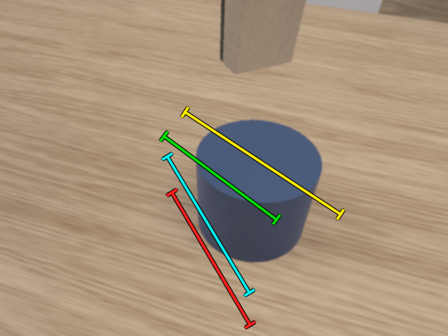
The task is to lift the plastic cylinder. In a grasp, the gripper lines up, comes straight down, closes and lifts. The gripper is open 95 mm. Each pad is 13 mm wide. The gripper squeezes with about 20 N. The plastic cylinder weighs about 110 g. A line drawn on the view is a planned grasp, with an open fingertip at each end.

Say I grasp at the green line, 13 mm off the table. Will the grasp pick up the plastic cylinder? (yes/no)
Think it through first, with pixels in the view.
Open fingertips: (164, 136) and (276, 219)
Way in: a finger hits the plastic cylinder at (296, 168).
Answer: no
